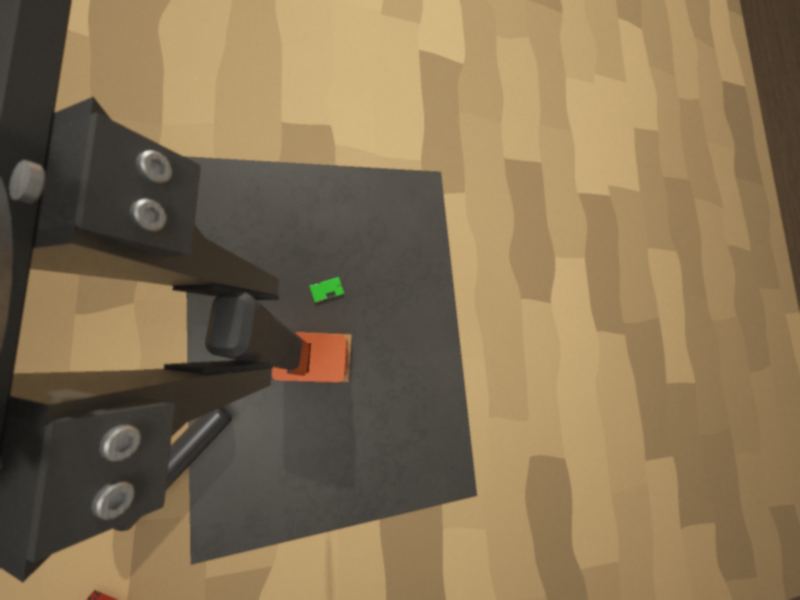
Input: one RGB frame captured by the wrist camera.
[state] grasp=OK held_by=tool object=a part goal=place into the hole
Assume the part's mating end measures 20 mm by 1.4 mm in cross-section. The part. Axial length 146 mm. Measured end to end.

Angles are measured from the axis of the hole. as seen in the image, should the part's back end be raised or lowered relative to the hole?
it should be lowered.
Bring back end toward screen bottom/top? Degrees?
Toward screen bottom, 4.5°
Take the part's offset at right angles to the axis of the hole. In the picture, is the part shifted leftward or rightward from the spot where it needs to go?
It's shifted rightward.
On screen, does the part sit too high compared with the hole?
No
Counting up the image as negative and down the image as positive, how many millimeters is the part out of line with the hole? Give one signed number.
+1 mm
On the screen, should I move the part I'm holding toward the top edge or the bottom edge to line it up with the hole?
top
